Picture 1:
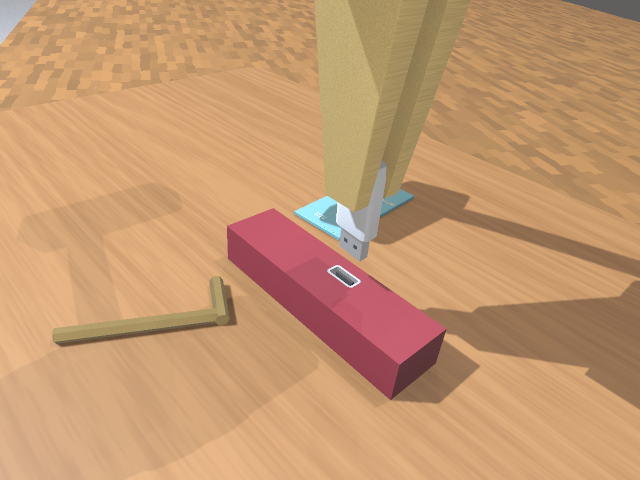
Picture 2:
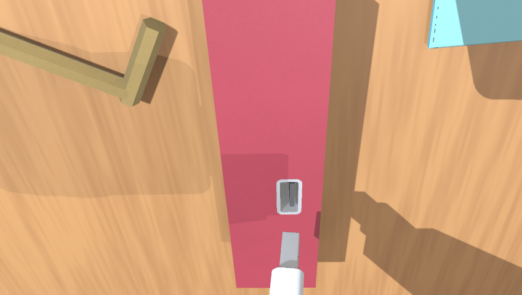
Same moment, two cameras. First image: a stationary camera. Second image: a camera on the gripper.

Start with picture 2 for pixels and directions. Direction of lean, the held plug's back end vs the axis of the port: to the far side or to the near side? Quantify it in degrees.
Far side, 3.3°
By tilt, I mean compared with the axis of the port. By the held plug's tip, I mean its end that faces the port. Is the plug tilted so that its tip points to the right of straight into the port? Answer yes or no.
yes
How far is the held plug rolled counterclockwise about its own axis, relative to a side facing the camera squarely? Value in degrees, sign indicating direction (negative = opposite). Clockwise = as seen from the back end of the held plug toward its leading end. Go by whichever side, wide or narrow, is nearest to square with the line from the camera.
+2.2
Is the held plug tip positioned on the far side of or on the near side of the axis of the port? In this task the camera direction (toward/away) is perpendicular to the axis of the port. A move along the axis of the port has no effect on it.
Far side
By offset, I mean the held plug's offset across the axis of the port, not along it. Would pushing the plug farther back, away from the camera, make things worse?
Yes
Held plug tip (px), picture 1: (353, 251)
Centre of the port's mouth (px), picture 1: (343, 276)
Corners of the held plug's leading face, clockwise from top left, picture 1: (338, 246), (346, 241), (367, 257), (359, 262)
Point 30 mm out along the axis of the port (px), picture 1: (351, 216)
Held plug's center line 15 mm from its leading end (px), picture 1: (356, 223)
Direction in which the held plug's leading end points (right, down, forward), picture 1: [-0.04, 0.76, 0.65]
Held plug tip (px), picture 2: (291, 244)
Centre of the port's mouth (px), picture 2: (289, 197)
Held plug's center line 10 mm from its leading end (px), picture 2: (288, 277)
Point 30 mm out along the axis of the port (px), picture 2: (292, 287)
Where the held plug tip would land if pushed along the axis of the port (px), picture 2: (289, 204)
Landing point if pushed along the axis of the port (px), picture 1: (348, 279)
